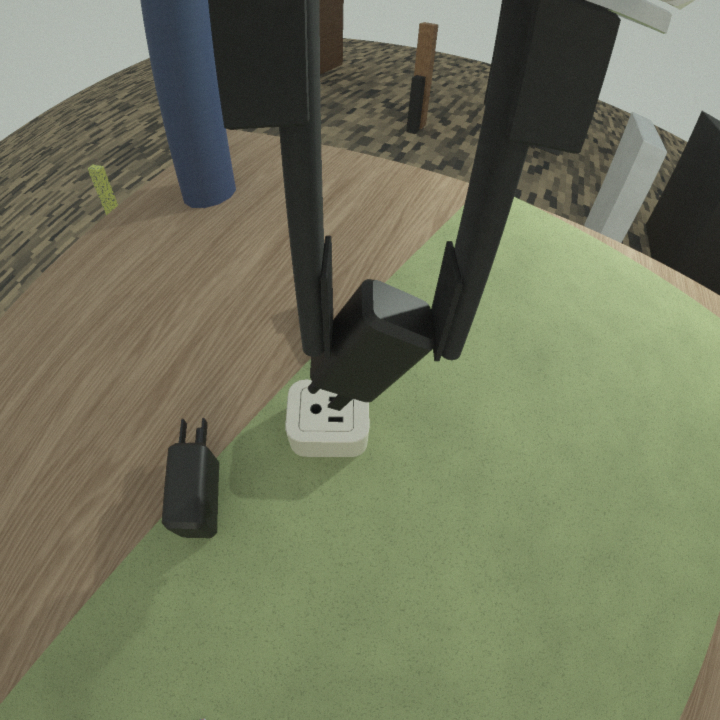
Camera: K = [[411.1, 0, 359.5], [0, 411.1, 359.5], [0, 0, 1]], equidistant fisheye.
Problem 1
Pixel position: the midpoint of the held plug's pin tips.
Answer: (323, 393)
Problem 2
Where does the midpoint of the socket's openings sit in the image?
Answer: (326, 408)
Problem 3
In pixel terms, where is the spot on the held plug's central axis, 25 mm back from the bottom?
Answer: (350, 365)
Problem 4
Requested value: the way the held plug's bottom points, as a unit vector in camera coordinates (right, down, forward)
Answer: [-0.50, 0.51, 0.70]
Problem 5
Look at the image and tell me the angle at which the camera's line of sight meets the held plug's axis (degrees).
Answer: 39
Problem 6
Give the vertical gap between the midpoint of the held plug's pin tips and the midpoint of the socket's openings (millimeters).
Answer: 38
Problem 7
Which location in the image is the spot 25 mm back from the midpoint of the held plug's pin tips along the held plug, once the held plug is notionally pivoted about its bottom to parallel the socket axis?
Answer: (321, 362)
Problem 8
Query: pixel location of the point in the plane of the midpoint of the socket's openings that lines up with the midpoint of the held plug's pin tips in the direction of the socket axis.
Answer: (326, 428)
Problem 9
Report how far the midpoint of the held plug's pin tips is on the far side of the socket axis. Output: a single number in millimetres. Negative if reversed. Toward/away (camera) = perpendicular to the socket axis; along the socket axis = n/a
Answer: -12
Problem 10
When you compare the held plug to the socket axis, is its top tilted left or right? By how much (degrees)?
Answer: 28° right
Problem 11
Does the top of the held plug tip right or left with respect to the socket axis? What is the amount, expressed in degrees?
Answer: 28° right
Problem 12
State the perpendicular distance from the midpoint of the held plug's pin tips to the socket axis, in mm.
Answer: 12
